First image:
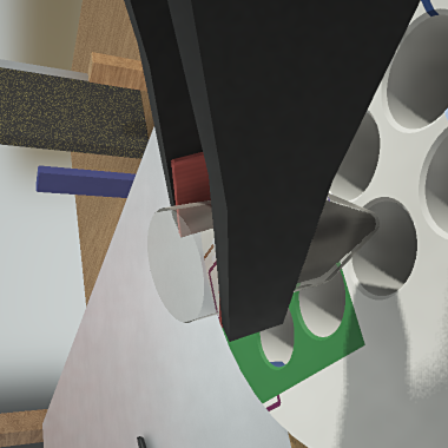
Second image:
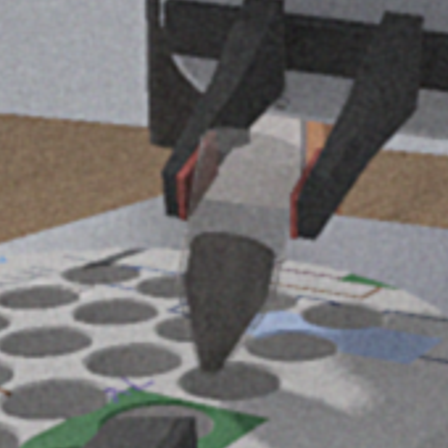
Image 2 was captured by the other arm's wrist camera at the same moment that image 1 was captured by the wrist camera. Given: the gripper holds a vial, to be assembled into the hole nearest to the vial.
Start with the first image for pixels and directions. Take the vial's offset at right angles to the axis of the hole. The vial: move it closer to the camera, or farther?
Closer
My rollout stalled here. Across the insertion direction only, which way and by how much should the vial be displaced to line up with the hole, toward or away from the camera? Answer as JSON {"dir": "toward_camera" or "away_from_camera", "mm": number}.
{"dir": "toward_camera", "mm": 3.0}
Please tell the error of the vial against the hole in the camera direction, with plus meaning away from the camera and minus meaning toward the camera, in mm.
+3.0 mm
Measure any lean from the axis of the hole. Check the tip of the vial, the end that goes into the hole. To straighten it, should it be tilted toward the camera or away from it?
Toward the camera
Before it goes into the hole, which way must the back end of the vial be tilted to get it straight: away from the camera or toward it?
The back end must be tilted 8.2° away from the camera.
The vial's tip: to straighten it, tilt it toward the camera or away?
Toward, by 8.2°.
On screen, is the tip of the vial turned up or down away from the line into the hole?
up
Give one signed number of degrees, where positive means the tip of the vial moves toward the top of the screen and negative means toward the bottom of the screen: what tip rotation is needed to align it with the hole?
-11.4
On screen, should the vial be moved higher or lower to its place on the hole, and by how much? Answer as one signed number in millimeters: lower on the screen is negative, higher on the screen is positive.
-6.6 mm
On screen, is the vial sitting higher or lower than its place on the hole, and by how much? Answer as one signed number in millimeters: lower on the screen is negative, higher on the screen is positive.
+6.6 mm
